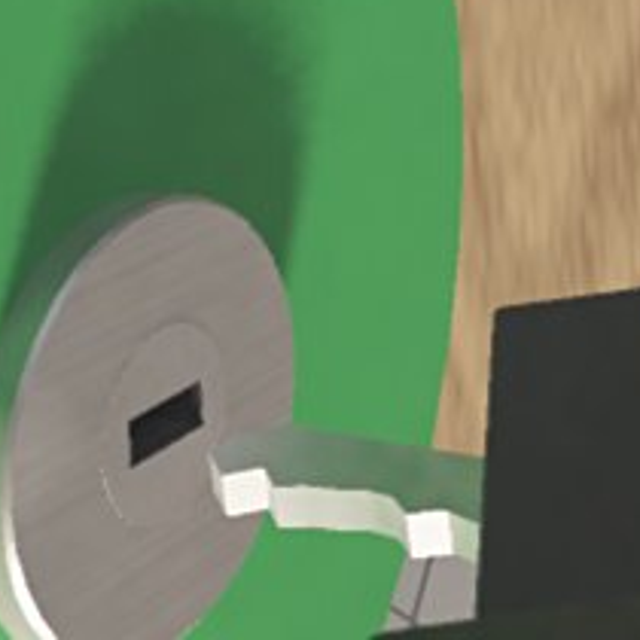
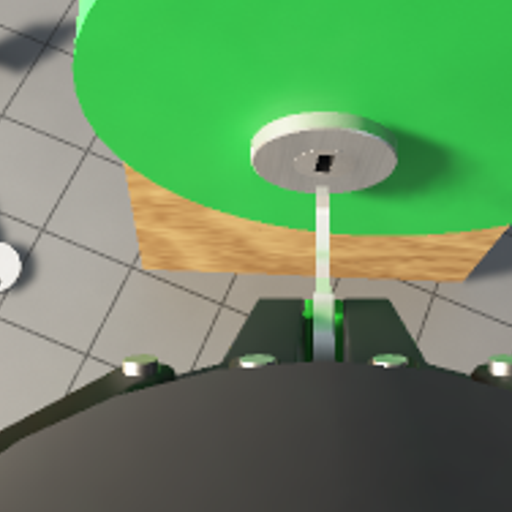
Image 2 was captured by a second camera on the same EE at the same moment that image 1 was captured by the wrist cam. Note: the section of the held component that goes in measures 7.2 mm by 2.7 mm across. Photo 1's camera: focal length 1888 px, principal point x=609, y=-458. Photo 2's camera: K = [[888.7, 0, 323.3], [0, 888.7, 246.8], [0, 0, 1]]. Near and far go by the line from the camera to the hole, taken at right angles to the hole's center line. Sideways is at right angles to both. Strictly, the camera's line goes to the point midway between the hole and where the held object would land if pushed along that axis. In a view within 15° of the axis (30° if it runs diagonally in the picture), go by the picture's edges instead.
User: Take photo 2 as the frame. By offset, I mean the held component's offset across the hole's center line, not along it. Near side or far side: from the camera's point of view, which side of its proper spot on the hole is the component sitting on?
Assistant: Near side
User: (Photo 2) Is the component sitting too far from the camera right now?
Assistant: No
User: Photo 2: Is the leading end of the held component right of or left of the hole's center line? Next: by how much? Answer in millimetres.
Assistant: left, 0.5 mm
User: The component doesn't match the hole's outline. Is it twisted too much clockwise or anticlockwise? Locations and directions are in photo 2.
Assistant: anticlockwise
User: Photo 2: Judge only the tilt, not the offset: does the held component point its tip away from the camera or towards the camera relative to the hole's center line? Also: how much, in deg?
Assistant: away, 2°
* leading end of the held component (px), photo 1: x=222, y=463
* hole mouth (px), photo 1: x=166, y=422
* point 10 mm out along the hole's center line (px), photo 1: x=279, y=441
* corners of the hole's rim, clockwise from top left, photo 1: x=127, y=420, x=201, y=378, x=203, y=425, x=129, y=469
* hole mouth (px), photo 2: x=324, y=163
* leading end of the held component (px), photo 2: x=322, y=189
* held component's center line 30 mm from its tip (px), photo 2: x=323, y=330
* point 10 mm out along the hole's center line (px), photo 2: x=324, y=207
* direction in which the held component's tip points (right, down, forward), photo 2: [-0.01, -0.92, 0.39]
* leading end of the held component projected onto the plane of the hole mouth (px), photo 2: x=322, y=157
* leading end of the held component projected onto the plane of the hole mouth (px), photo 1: x=141, y=450
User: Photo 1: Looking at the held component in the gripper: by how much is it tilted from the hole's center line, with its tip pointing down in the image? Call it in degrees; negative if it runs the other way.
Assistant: -1
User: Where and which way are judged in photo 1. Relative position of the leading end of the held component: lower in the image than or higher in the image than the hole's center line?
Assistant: lower
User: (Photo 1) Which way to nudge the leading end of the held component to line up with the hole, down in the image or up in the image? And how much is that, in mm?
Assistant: up, 1.9 mm
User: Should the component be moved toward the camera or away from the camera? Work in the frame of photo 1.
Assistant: away from the camera
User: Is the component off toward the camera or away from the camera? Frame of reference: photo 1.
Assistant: toward the camera
